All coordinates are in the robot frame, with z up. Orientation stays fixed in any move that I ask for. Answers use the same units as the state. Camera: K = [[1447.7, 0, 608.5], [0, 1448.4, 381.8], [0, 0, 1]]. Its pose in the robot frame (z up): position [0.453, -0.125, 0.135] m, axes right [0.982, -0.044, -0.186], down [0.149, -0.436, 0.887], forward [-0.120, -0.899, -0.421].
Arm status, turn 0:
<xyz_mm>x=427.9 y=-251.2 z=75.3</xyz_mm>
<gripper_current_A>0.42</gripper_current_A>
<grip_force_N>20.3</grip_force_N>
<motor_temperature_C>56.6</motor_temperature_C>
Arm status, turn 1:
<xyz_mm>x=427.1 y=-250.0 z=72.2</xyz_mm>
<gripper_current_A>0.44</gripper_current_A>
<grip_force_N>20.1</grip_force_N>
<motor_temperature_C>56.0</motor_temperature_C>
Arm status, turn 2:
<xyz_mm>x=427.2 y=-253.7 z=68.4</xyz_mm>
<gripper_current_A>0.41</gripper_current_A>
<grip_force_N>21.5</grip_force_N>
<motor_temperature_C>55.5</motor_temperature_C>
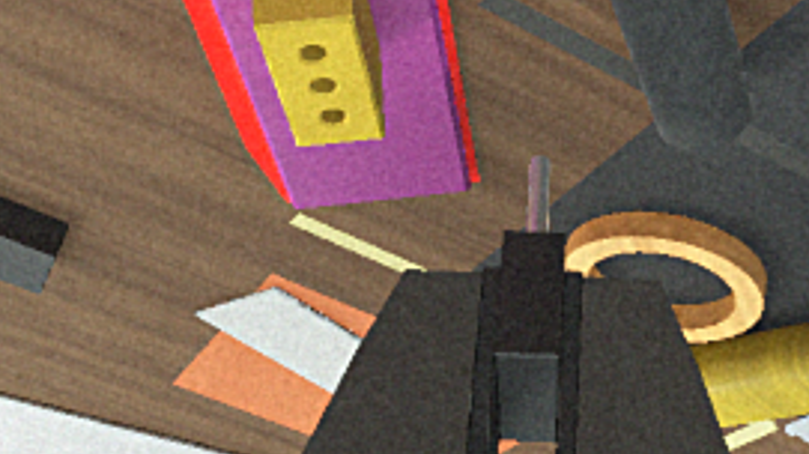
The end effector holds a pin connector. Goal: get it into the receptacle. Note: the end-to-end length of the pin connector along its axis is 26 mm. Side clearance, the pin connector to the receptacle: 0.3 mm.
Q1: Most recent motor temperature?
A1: 55.5 C

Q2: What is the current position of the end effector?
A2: x=427.2 y=-253.7 z=68.4

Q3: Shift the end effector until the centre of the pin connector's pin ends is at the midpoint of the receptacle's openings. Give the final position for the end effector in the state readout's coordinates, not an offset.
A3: x=406.0 y=-241.2 z=67.5
